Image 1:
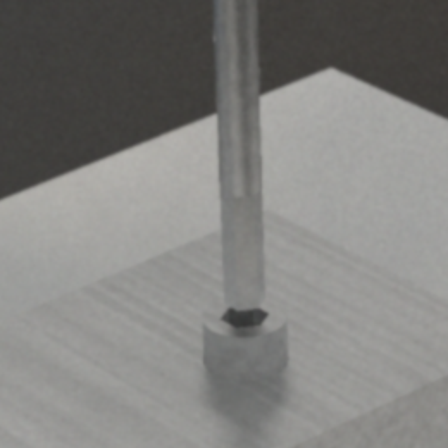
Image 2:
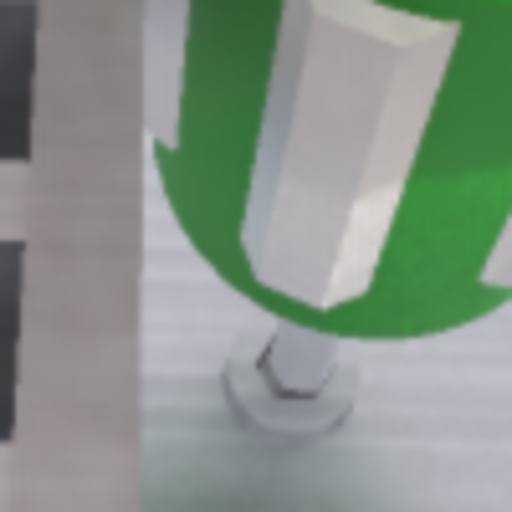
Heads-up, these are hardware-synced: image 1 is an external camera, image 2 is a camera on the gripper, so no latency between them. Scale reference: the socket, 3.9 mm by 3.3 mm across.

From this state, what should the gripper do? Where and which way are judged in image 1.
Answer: It's lined up and straight, so push it straight in.
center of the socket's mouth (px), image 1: [244, 316]
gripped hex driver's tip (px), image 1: [244, 303]
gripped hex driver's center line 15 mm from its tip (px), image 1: [238, 127]
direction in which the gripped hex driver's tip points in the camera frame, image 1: [0.10, 0.86, 0.50]
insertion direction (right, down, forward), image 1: [0.10, 0.86, 0.50]
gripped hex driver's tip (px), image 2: [301, 363]
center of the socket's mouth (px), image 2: [294, 366]
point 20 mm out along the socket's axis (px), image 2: [324, 267]
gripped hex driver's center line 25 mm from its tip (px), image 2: [340, 233]
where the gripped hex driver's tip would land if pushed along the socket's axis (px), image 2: [299, 369]
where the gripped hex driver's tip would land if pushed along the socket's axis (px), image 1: [245, 318]
